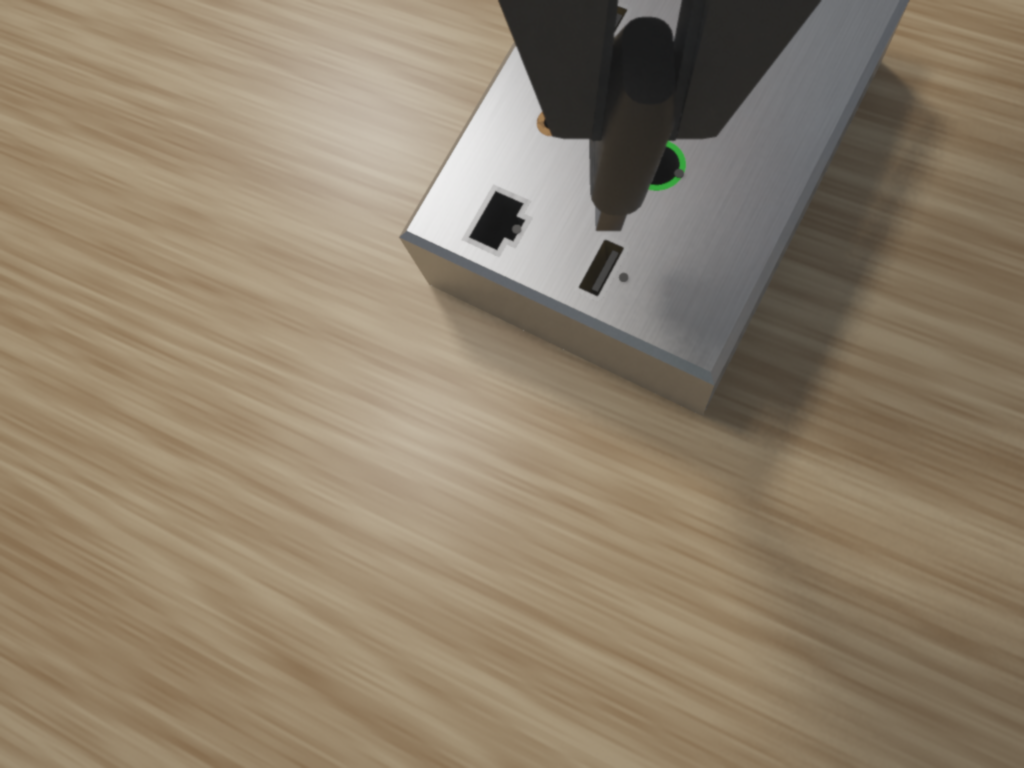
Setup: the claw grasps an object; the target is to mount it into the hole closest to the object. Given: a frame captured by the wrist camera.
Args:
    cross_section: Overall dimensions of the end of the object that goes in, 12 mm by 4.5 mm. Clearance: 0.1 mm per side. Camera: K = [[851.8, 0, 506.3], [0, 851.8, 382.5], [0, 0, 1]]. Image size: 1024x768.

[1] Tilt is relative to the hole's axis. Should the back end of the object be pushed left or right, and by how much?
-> Left, 8°
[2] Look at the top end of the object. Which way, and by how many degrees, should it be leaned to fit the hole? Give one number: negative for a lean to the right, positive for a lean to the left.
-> +8°
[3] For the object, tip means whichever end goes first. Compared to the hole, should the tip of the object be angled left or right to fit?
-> Right.
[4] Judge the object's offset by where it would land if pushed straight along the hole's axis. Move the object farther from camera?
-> Yes
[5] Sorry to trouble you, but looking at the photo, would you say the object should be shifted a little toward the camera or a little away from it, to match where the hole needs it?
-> away
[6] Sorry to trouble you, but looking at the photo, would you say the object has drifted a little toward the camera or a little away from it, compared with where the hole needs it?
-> toward
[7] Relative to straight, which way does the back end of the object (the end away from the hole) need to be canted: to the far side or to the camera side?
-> Far side
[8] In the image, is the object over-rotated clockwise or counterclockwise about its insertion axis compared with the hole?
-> counterclockwise
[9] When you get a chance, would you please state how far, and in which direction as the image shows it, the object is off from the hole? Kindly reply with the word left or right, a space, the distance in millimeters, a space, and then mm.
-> right 2 mm
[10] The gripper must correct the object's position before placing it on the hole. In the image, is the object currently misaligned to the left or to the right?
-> To the right
